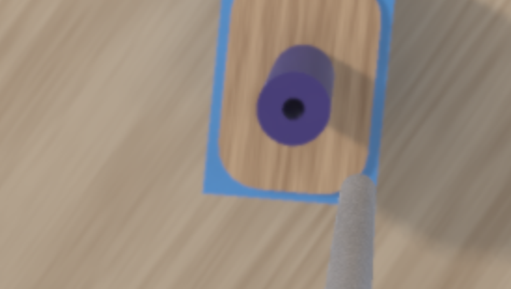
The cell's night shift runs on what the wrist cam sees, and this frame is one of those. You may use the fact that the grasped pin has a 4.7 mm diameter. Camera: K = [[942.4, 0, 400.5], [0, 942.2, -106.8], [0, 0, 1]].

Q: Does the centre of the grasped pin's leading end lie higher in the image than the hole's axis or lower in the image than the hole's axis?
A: Higher

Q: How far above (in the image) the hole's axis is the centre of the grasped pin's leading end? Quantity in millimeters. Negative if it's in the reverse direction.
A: 7.4

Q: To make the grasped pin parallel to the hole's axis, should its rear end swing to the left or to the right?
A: Right

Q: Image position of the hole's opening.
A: (293, 109)

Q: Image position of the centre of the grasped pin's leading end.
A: (358, 191)

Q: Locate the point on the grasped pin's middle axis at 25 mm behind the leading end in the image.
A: (349, 274)

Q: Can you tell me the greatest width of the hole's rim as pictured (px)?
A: 23 px

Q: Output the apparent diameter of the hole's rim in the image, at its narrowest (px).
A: 23 px

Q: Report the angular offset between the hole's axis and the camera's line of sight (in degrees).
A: 13.4°

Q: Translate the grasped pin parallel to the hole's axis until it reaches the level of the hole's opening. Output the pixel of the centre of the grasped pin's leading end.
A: (357, 73)

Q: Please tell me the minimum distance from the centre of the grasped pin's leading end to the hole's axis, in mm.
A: 15.3 mm
